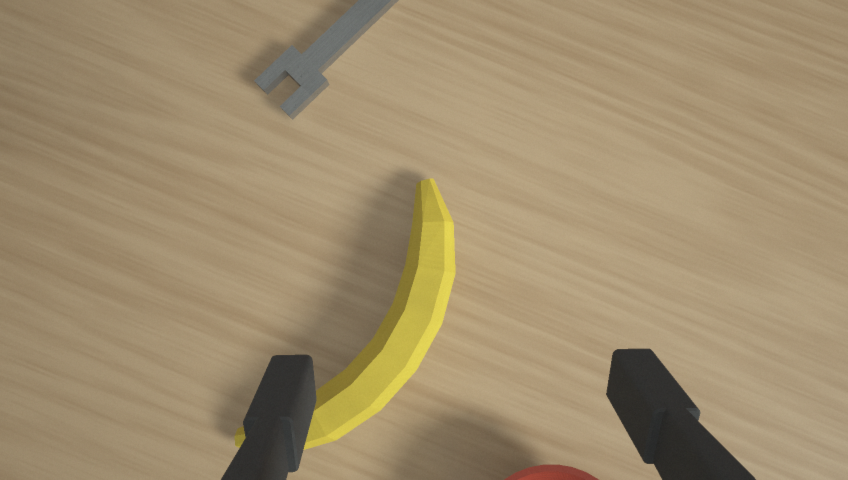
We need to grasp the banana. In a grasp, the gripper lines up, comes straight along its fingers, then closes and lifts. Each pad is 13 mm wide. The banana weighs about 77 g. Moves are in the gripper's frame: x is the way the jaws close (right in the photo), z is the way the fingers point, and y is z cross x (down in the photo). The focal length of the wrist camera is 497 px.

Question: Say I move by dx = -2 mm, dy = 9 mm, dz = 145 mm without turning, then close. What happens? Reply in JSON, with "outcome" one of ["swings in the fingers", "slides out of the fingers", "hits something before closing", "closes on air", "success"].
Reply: {"outcome": "success"}

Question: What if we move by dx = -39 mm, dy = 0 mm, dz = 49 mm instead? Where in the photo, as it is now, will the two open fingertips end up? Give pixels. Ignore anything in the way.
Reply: (232, 296) and (454, 293)

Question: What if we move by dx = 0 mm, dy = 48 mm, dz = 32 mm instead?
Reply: (341, 432) and (559, 427)

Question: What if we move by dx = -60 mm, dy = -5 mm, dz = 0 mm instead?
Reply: (88, 368) and (391, 362)

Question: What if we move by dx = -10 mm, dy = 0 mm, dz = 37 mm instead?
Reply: (305, 312) and (541, 308)
